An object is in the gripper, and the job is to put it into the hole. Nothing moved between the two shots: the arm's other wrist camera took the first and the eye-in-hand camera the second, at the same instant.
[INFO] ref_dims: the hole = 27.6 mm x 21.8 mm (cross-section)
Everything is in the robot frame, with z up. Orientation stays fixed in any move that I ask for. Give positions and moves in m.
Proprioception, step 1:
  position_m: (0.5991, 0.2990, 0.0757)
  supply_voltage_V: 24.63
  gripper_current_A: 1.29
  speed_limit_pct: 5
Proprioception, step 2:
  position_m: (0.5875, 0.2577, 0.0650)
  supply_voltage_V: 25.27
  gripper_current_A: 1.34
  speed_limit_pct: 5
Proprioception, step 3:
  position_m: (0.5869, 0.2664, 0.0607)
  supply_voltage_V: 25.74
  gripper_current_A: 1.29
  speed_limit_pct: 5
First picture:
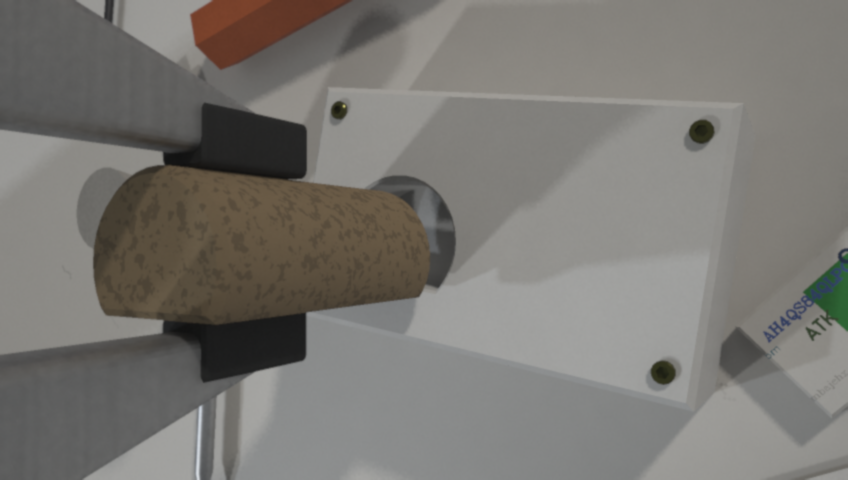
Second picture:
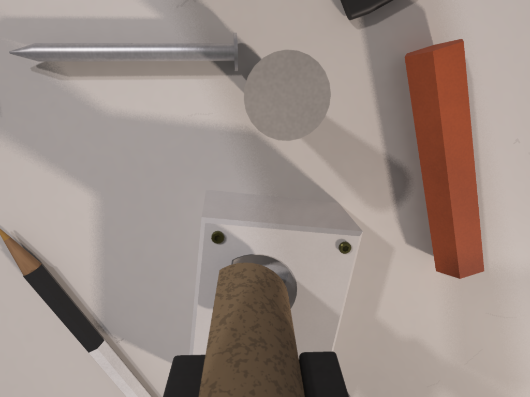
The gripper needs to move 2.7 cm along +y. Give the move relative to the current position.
(0.0000, 0.0270, 0.0000)
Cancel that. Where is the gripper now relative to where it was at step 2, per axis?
(-0.0006, 0.0087, -0.0043)
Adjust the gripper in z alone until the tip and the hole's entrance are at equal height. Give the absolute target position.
(0.5869, 0.2664, 0.0559)
